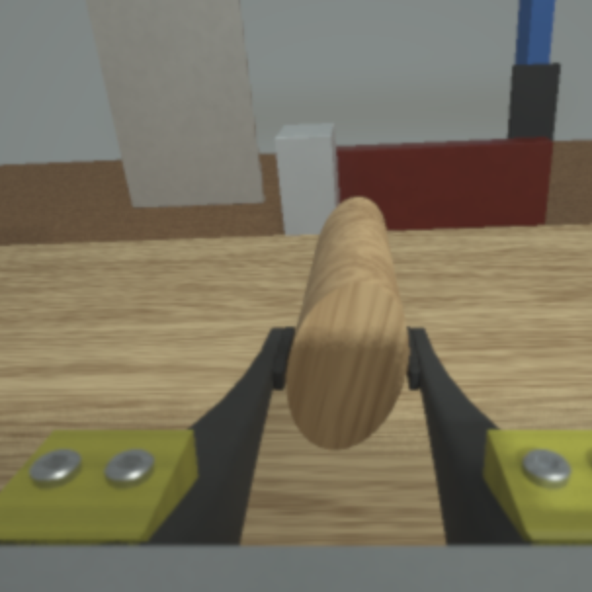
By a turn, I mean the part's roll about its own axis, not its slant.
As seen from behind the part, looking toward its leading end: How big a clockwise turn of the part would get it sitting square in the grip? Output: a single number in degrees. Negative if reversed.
-13
